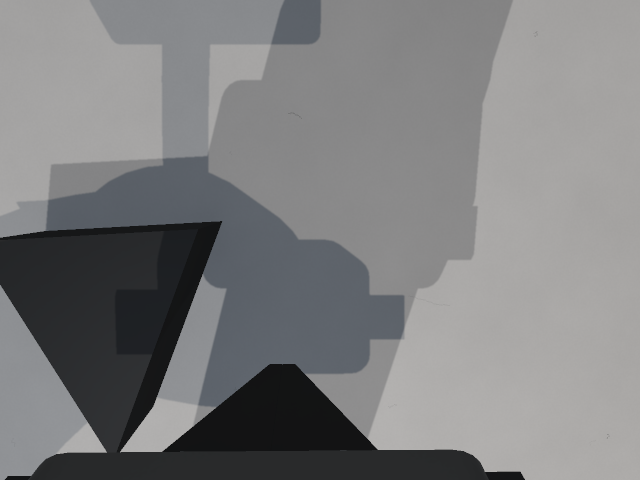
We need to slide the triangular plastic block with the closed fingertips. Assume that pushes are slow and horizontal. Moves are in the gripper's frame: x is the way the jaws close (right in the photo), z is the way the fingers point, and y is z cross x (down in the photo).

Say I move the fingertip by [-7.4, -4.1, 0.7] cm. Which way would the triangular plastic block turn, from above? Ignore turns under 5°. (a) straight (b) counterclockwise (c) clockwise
b
